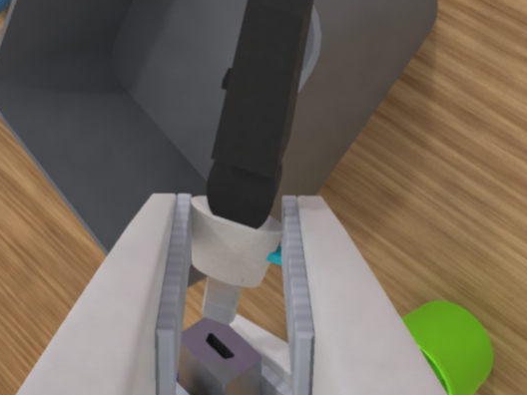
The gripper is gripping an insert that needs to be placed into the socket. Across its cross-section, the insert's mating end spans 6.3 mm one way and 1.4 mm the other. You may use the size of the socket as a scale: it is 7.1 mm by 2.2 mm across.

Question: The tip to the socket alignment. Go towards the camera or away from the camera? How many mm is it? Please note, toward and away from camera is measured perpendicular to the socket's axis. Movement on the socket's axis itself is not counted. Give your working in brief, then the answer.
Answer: Tip at (216, 317), socket at (218, 346)
Gap along the axis ≈ 8.2 mm
Pushed straight in, it lands at (216, 347)
Its miss has a component of 0.2 px towards the camera
Scale that way ≈ 4.37 px/mm
Offset = 0.2 / 4.37 = 0.0 mm
Answer: 0.0 mm
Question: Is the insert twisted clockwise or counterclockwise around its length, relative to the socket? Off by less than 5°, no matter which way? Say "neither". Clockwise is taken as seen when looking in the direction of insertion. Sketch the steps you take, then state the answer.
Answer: Across its tip, its midline runs from (201, 312) to (232, 323)
Matched to the socket, that would run from (206, 306) to (227, 330)
So it's rolled about 32° counterclockwise
Answer: Counterclockwise
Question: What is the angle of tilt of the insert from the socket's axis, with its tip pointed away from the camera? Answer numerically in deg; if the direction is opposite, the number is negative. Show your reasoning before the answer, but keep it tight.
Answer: Tip at (216, 317)
50 mm back along its center line: (253, 136)
If it were straight, that would be at (215, 95)
The difference has a component of 35.1 px towards the camera
At about 4.08 px/mm, that's 35.1 / 4.08 = 8.6 mm
Its back end leans asin(8.6 / 50) = 10° that way, so its tip points away from the camera
Answer: 10
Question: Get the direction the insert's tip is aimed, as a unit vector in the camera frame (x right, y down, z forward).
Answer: [-0.12, 0.72, 0.68]
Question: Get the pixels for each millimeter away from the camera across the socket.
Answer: 4.4
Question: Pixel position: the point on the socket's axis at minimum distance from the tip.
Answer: (218, 317)
